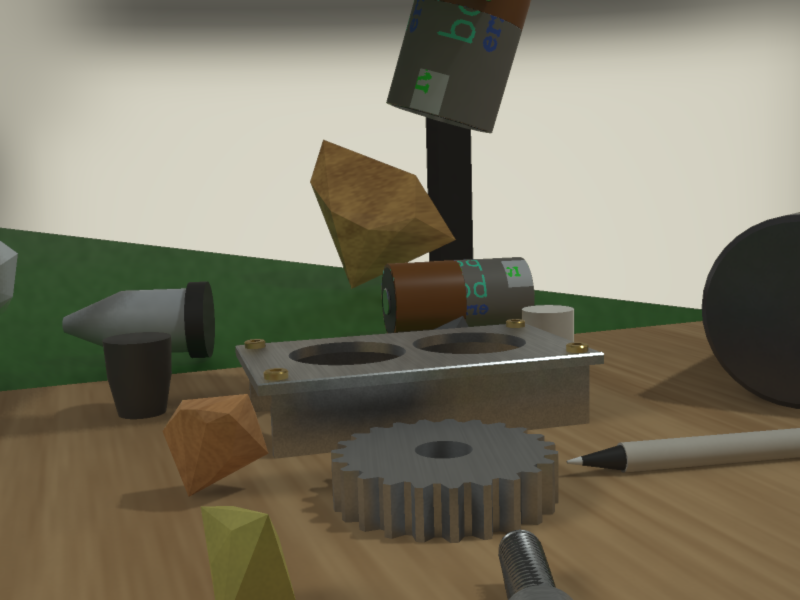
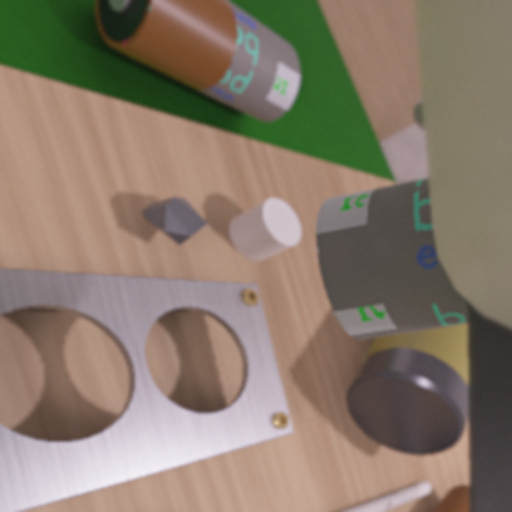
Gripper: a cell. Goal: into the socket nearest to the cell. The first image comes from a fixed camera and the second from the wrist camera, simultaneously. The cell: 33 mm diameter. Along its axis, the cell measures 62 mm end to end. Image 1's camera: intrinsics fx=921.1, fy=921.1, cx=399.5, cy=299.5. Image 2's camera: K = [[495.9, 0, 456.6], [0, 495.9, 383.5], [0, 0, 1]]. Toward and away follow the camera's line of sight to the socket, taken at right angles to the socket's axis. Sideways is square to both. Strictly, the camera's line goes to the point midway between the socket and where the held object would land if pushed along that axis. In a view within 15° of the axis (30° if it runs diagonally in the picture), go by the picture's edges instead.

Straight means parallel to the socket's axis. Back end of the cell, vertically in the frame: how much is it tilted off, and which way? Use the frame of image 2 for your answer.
10°, down

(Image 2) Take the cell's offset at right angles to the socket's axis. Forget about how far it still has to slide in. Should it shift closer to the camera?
No

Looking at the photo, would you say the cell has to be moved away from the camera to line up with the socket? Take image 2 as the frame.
Yes

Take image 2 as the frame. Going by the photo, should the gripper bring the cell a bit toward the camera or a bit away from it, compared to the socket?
A bit away from the camera, 3.6 mm.

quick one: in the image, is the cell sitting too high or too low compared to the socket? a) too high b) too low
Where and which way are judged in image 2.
a

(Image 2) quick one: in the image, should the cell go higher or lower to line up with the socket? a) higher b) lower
b

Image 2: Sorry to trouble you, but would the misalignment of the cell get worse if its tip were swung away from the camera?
No
